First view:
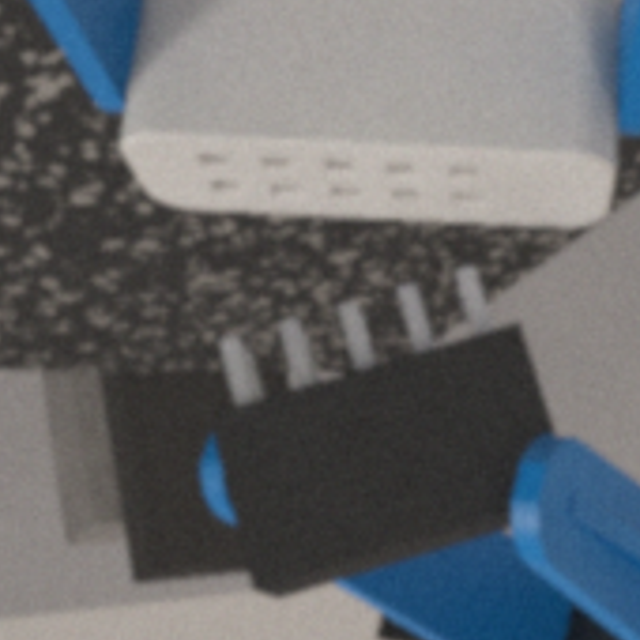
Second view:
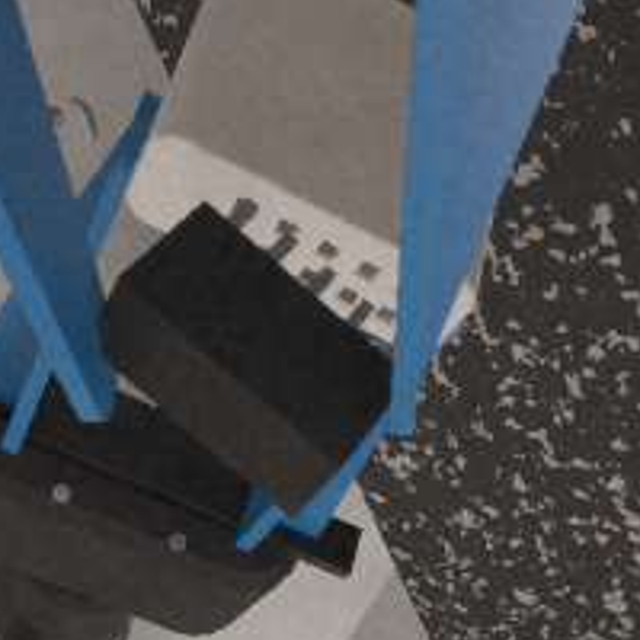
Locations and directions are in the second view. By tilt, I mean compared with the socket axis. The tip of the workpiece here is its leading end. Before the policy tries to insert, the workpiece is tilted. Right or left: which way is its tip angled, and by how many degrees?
Right, 19 degrees

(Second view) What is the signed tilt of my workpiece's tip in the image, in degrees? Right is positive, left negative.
19°

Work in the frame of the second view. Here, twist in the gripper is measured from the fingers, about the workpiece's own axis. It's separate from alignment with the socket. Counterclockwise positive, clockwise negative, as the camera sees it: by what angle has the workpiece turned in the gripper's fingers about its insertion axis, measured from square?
-29°

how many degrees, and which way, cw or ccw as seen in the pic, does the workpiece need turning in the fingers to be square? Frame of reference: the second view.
29° ccw

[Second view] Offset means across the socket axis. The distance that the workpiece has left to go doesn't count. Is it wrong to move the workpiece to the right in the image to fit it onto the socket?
Yes

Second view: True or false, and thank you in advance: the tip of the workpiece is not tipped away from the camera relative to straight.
False

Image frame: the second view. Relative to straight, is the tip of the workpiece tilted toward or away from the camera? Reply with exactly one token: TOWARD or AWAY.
AWAY

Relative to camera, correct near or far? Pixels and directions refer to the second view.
Far
